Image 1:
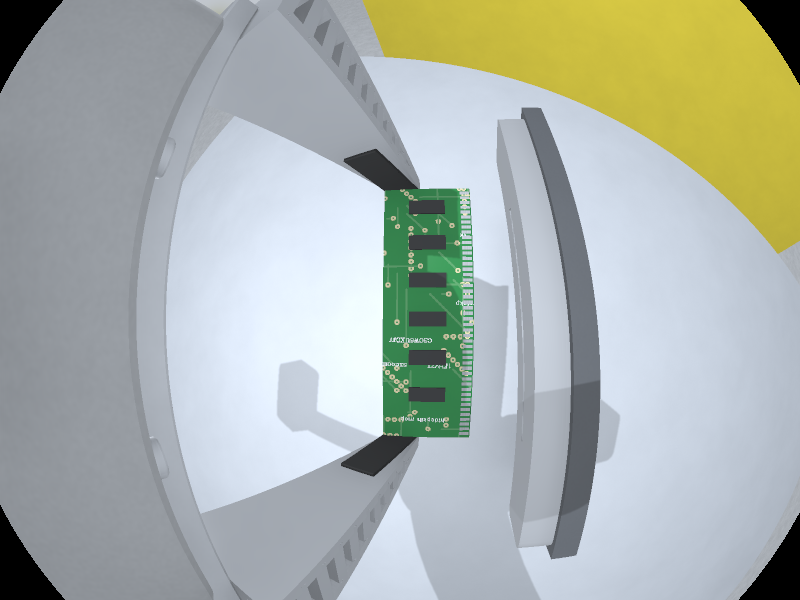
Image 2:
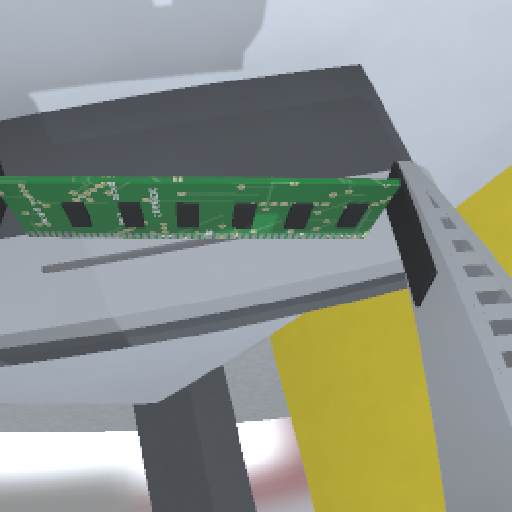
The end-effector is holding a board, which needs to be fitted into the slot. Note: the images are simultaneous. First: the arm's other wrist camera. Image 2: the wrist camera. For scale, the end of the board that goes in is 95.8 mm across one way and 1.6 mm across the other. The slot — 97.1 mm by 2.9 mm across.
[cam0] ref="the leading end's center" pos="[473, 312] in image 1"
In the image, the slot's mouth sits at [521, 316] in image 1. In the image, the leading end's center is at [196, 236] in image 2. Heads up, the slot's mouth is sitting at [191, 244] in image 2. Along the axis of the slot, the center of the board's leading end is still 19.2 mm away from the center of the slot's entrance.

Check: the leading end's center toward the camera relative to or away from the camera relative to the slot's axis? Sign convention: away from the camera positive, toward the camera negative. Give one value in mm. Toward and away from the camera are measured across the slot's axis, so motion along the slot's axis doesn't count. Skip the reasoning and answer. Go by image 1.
-8.1
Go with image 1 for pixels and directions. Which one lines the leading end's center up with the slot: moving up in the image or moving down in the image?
down
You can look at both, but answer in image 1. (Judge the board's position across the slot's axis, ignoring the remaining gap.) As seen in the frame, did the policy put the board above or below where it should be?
Above
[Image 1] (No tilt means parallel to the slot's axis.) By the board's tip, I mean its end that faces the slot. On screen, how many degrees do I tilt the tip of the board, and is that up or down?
2°, up
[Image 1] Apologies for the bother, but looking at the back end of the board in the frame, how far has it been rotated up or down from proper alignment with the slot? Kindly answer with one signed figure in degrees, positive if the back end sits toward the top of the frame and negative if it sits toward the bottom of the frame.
+2°
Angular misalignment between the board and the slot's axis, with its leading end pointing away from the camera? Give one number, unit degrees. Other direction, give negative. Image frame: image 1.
7
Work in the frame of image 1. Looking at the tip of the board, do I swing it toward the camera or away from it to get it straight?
Toward
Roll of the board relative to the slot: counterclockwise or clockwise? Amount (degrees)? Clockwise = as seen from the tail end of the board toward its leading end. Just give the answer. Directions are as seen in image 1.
clockwise, 11°
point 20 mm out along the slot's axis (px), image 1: [471, 318]
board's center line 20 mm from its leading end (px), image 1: [418, 312]
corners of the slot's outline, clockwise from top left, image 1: [510, 209], [522, 438], [521, 437], [509, 212]
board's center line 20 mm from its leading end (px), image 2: [196, 205]
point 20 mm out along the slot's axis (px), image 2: [188, 210]
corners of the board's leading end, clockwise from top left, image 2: [38, 231], [354, 233], [355, 238], [37, 236]
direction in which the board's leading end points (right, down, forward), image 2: [-0.01, 0.45, 0.89]
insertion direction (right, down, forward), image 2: [0.02, 0.56, 0.83]
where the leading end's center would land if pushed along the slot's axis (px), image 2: [198, 266]
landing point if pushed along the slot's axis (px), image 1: [525, 311]
